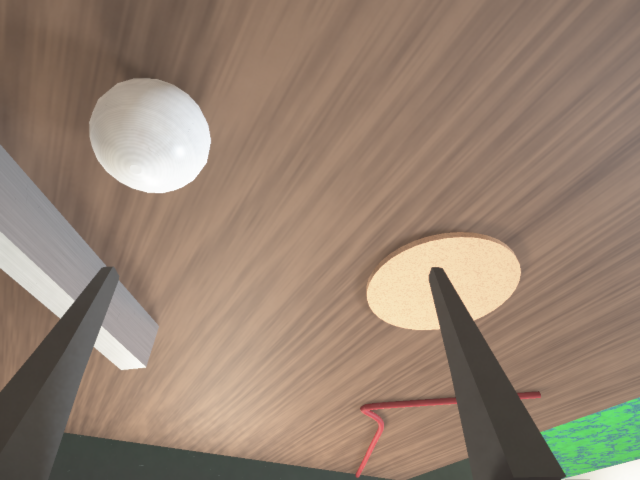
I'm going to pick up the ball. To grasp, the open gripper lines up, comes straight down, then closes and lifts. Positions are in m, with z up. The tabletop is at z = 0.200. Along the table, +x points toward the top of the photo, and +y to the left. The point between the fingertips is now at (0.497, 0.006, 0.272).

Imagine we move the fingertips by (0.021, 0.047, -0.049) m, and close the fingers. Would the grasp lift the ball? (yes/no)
yes
